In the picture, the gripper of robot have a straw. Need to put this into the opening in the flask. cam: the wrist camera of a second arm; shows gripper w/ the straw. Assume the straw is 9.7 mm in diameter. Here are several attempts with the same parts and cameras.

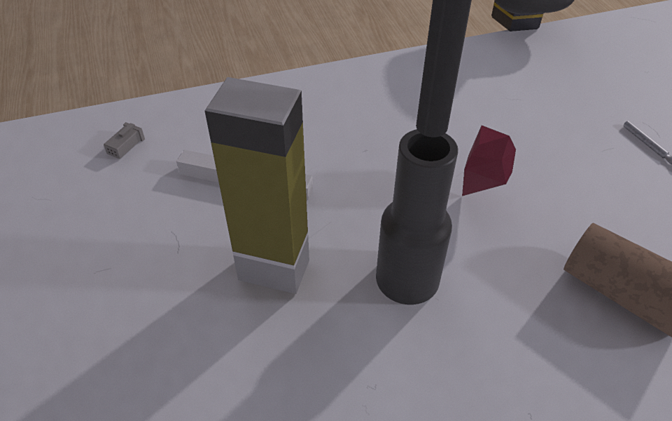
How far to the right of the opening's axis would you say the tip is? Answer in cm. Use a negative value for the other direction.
0.0
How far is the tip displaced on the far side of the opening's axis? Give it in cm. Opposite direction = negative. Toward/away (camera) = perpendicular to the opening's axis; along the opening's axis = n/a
0.0
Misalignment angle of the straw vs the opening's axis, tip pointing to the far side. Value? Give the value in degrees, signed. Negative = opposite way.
0.0
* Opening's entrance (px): (428, 146)
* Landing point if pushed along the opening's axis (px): (428, 146)

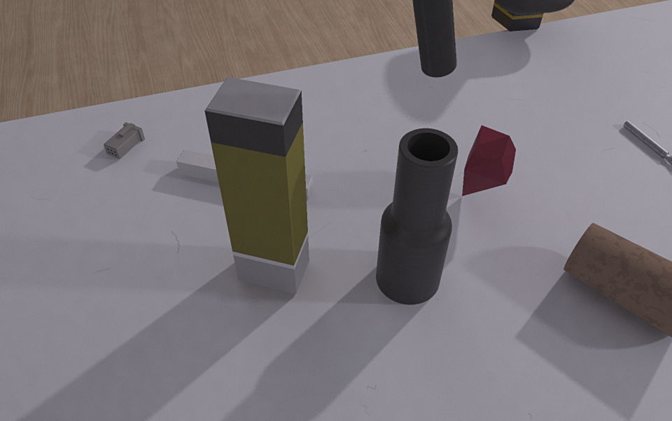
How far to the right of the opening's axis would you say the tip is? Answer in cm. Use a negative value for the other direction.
-0.1
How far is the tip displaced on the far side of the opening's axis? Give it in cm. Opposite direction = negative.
-0.2
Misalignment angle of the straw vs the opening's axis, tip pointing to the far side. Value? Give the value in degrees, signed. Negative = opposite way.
8.1
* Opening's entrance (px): (428, 146)
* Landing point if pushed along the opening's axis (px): (425, 149)

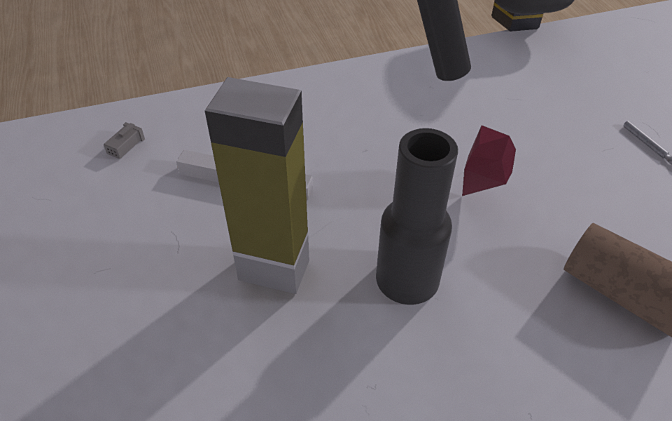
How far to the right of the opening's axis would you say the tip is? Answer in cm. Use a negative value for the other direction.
0.3
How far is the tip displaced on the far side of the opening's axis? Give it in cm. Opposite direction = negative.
-0.1
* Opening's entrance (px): (428, 146)
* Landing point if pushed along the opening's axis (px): (439, 149)

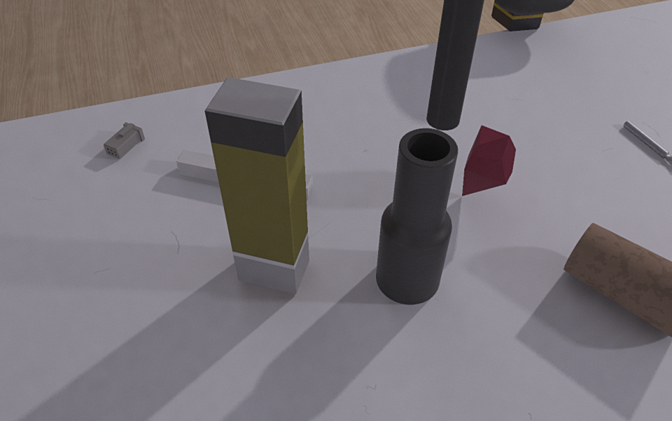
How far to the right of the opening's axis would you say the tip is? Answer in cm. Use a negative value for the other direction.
0.3
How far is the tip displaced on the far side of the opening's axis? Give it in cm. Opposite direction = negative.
-0.3
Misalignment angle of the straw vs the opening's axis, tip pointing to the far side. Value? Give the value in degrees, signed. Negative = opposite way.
0.0
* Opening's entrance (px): (428, 146)
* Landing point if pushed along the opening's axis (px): (436, 155)
